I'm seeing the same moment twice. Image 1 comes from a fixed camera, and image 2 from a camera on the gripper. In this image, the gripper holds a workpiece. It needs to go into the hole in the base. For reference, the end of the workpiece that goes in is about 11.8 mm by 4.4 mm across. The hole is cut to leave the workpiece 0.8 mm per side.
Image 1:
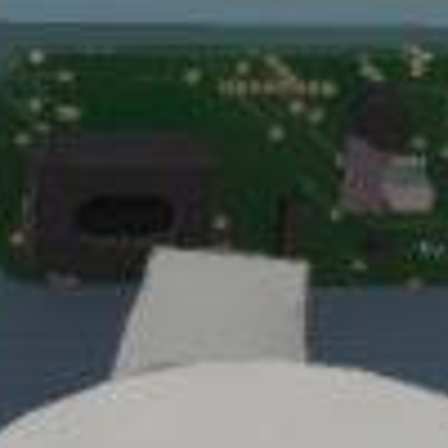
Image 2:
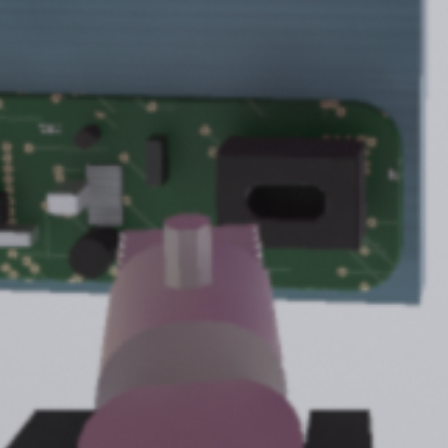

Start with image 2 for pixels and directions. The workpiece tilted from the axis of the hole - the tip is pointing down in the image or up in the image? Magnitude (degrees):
up, 1.2°
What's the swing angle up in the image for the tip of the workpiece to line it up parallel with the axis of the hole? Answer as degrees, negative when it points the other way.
-1.2
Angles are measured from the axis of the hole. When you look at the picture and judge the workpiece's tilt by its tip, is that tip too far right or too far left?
The tip is too far left.
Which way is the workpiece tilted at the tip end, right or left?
Left
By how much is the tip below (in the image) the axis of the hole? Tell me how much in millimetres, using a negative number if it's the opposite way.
1.0
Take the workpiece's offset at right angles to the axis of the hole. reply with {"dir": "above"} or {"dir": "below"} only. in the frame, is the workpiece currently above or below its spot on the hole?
{"dir": "below"}
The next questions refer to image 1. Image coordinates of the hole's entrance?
(125, 219)
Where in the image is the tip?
(234, 266)
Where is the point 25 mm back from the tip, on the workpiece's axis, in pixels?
(215, 344)
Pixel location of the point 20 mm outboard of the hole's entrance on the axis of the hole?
(146, 282)
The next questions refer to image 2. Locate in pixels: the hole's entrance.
(286, 202)
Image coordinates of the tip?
(190, 240)
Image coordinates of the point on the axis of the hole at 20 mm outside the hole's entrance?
(262, 243)
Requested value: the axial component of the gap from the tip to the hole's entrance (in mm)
17.0 mm
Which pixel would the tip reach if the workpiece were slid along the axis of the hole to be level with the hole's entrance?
(216, 206)
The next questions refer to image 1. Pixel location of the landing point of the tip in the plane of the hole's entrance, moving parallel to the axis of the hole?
(213, 213)
